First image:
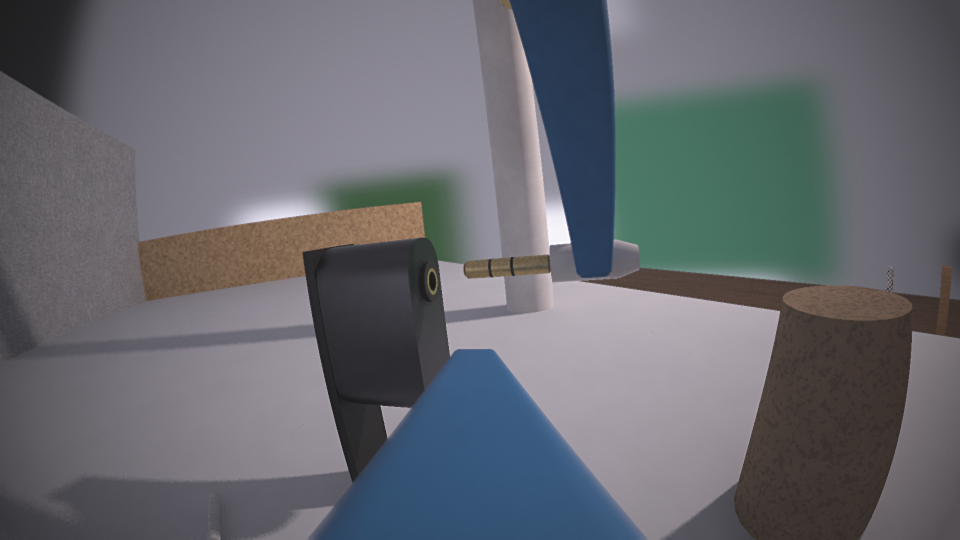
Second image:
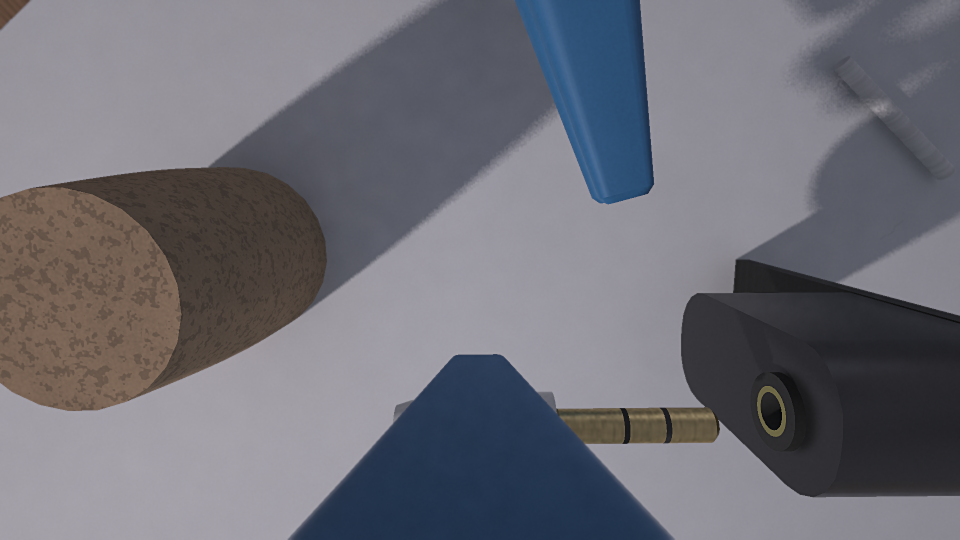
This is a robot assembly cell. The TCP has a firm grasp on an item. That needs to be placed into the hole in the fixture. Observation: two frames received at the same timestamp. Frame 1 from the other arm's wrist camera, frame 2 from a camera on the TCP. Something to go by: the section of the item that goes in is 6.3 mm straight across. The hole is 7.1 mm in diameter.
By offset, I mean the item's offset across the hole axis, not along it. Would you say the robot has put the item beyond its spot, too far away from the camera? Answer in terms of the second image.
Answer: No

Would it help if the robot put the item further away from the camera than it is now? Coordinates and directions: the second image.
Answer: Yes

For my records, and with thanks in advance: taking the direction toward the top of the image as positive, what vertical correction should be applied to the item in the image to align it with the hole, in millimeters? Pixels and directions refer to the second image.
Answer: +2.4 mm
